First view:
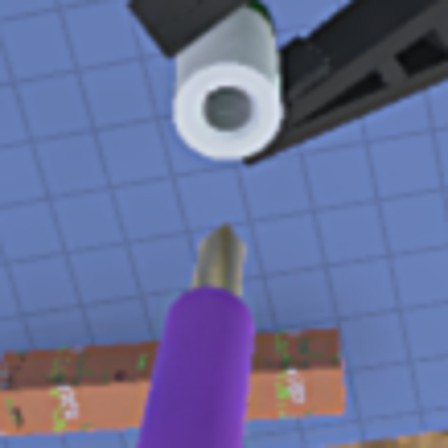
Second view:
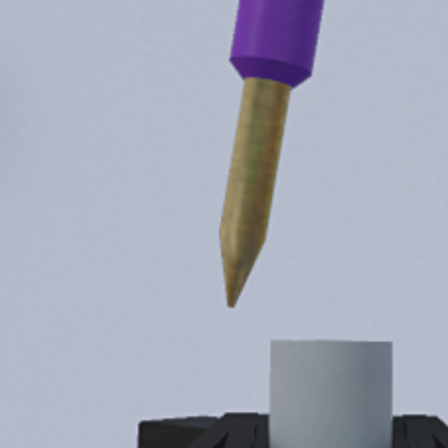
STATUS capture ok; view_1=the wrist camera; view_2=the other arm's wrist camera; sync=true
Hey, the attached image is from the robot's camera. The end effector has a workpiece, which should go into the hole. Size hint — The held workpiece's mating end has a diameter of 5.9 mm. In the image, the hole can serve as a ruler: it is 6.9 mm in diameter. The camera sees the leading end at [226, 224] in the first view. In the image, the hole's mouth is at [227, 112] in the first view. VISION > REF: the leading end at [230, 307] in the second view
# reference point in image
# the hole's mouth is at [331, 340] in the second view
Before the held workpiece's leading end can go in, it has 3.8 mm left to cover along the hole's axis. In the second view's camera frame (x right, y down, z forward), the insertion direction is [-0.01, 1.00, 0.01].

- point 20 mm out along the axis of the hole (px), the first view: [227, 187]
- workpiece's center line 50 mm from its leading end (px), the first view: [194, 418]
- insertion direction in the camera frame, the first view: [0.03, -0.46, 0.89]
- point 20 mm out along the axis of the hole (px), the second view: [333, 167]
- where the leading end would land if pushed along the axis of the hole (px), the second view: [230, 338]
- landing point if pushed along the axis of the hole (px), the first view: [226, 210]

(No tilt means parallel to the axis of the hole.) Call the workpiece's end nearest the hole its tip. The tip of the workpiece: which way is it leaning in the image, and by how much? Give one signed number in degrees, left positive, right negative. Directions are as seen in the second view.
9°

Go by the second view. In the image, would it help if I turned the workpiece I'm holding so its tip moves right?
Yes

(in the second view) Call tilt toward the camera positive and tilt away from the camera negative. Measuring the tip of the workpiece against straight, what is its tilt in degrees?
-2°

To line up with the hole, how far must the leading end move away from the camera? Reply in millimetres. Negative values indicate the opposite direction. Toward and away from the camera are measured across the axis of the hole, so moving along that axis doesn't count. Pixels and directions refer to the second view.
-9.0

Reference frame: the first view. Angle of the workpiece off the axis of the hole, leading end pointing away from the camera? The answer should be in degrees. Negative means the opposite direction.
8
